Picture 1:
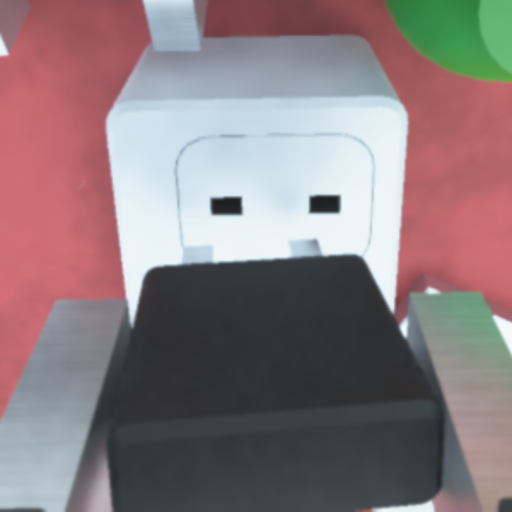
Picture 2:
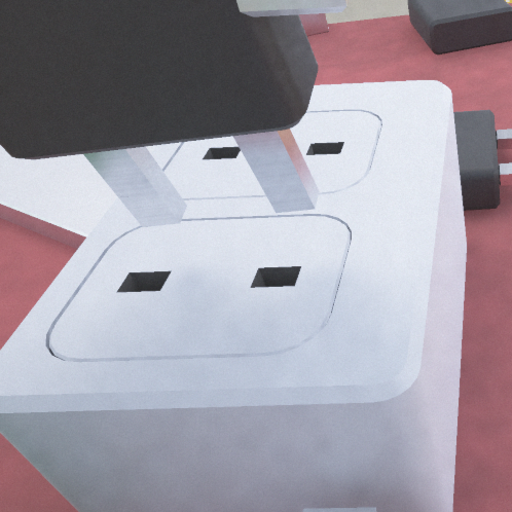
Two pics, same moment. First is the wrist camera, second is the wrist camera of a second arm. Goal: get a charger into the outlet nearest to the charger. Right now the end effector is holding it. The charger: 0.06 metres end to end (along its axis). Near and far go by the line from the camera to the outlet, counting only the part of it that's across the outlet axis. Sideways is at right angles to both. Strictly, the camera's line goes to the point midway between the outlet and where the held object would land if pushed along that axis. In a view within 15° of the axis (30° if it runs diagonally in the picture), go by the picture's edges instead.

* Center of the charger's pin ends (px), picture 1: (250, 249)
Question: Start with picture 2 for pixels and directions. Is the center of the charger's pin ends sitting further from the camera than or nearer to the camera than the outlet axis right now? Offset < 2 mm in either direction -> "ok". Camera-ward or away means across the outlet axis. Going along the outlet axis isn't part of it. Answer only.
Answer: ok
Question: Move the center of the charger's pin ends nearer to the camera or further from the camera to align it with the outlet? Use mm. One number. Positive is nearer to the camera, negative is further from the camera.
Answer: 1.4
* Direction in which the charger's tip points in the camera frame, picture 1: [-0.09, -0.21, 0.97]
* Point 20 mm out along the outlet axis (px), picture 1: (277, 259)
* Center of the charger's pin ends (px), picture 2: (232, 211)
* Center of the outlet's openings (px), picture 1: (275, 205)
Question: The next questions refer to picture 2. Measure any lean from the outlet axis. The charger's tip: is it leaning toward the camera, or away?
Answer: away
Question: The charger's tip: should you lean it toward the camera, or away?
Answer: toward
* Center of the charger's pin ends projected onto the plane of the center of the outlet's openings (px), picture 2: (251, 259)
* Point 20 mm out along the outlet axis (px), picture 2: (159, 173)
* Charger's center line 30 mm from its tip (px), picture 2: (119, 33)
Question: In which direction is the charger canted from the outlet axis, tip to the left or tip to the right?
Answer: Right
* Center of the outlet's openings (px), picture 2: (210, 279)
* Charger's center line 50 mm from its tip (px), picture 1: (273, 414)
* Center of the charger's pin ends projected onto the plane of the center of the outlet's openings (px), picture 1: (251, 224)
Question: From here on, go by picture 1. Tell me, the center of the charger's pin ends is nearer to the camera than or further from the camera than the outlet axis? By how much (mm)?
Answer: Further, 4.9 mm
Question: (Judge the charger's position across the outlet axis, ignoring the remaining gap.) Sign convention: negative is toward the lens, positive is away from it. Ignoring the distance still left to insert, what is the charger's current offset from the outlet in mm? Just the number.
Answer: 4.9
